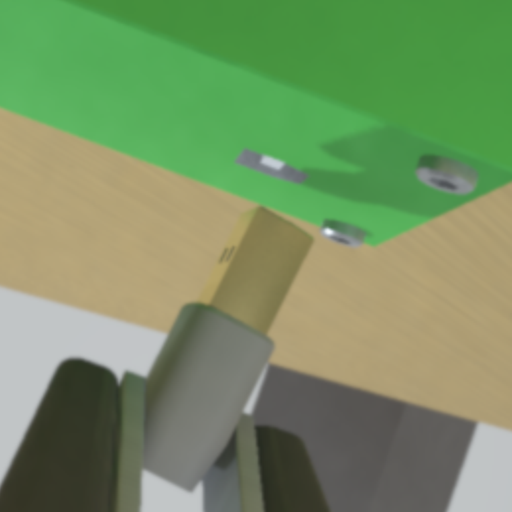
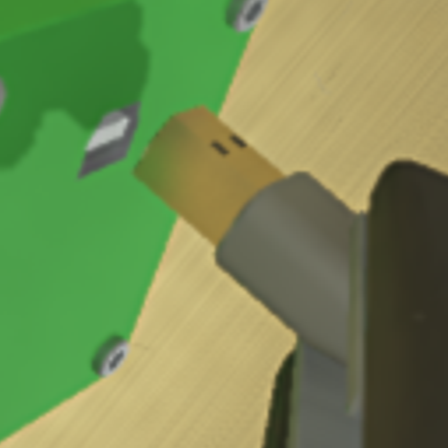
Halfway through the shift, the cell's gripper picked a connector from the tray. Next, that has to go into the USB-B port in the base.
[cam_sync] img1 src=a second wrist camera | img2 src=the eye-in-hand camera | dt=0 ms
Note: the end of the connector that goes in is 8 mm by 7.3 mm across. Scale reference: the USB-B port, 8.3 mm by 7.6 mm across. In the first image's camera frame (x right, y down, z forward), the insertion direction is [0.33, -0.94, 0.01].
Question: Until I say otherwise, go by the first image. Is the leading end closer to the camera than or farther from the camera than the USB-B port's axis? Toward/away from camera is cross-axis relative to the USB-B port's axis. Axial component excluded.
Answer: farther
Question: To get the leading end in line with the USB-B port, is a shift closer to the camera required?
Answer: yes
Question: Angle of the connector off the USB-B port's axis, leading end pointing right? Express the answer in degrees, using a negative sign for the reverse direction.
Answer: 8
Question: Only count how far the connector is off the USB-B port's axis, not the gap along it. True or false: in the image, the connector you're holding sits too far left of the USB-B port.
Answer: False
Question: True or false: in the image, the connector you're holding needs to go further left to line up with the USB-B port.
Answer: True
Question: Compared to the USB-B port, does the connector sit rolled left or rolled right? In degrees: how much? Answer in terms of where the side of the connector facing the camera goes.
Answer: 5 degrees right
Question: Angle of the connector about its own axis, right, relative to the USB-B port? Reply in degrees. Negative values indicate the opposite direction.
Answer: 5
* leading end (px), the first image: [279, 223]
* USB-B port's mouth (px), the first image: [271, 167]
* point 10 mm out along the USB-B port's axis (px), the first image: [241, 255]
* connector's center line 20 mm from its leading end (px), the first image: [196, 388]
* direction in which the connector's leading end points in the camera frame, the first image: [0.45, -0.89, 0.01]
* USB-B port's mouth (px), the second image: [112, 138]
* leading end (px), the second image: [169, 136]
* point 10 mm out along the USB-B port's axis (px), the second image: [188, 192]
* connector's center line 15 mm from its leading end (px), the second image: [281, 233]
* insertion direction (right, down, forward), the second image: [-0.80, -0.56, 0.23]
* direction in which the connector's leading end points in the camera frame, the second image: [-0.75, -0.65, 0.15]
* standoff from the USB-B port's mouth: 5 mm
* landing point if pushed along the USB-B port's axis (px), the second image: [131, 110]
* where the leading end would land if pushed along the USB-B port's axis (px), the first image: [294, 180]
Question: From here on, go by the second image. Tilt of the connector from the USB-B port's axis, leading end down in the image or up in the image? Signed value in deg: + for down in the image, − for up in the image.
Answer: -6
